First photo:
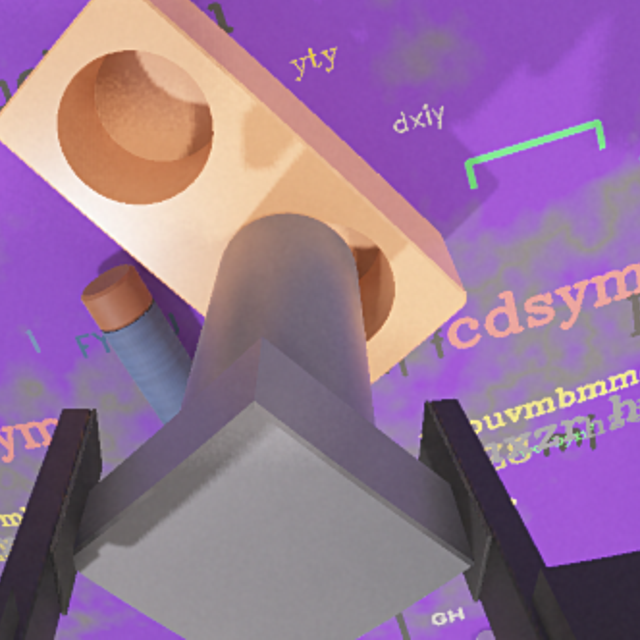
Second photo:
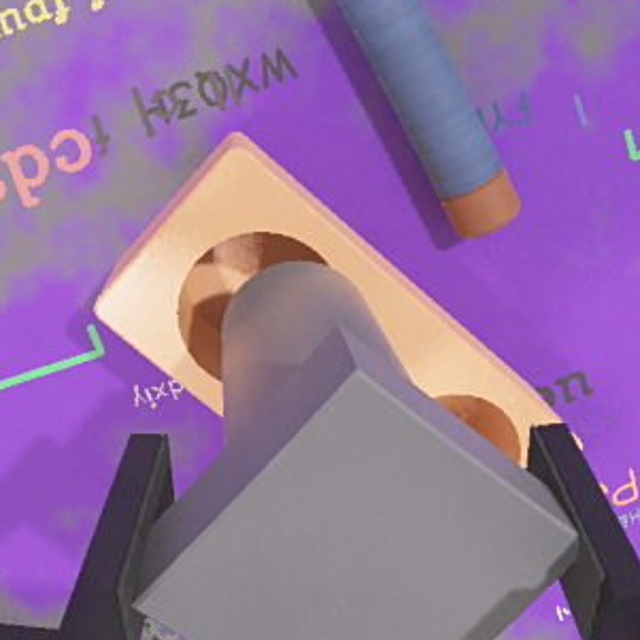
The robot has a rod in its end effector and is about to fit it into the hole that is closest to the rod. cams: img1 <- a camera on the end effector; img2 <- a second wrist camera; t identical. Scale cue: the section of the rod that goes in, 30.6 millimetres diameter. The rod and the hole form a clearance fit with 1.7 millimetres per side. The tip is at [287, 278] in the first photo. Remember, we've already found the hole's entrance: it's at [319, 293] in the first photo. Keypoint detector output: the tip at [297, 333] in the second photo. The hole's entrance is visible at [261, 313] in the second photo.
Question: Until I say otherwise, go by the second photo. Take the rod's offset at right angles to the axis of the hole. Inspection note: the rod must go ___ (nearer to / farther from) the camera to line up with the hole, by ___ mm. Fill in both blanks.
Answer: Nearer to, 5.2 mm

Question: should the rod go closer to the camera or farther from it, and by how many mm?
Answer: closer to the camera, 5.2 mm

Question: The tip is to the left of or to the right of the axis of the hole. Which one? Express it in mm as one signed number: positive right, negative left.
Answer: +6.4

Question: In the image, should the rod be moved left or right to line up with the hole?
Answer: Left

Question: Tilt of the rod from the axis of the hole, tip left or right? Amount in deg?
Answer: 1° left

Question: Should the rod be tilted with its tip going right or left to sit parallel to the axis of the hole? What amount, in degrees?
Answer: 1° right
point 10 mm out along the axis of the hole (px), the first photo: [320, 314]
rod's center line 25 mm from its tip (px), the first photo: [283, 334]
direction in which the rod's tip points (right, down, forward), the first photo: [0.11, -0.30, 0.95]
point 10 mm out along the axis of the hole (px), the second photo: [263, 329]
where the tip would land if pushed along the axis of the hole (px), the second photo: [296, 331]
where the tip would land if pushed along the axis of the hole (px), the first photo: [287, 275]
